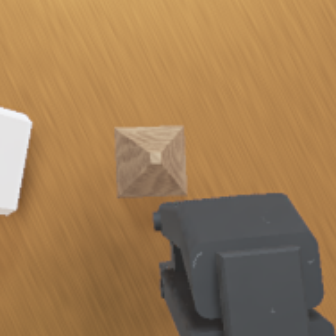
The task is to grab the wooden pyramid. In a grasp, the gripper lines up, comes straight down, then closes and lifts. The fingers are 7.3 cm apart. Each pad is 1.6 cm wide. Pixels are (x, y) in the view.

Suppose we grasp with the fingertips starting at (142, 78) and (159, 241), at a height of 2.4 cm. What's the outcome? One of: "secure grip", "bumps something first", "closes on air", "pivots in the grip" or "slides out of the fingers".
secure grip
